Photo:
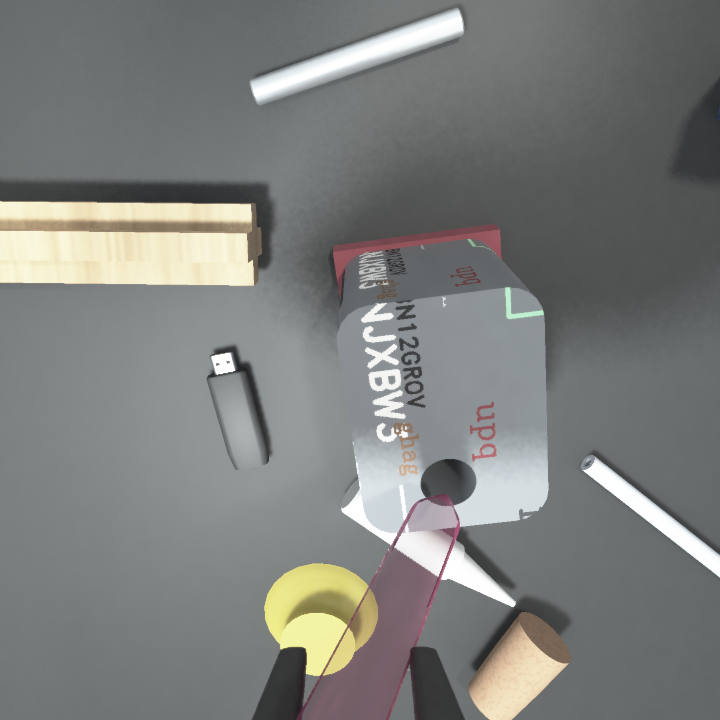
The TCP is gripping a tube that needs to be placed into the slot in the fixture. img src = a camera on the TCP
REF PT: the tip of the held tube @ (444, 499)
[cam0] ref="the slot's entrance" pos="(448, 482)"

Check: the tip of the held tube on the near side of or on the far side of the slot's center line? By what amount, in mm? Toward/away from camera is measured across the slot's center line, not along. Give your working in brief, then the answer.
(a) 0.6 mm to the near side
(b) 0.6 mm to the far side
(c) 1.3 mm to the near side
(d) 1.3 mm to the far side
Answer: Tip at (444, 499), slot at (448, 482)
Gap along the axis ≈ 8.3 mm
Pushed straight in, it lands at (440, 480)
Its miss has a component of 4.2 px to the near side
Scale that way ≈ 3.2 px/mm
Offset = 4.2 / 3.2 = 1.3 mm
So: c
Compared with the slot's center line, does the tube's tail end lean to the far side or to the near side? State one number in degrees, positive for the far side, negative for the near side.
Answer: -11
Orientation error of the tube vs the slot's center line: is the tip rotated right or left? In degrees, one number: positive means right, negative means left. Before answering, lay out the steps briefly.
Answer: Tip at (444, 499)
50 mm back along its center line: (383, 631)
If it were straight, that would be at (480, 668)
The difference has a component of 86.7 px left
At about 5.65 px/mm, that's 86.7 / 5.65 = 15.3 mm
Its tail end leans asin(15.3 / 50) = 18° that way, so its tip points right
So: 18
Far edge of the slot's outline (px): (453, 505)
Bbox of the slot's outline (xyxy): [420, 458, 476, 506]
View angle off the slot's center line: 35°
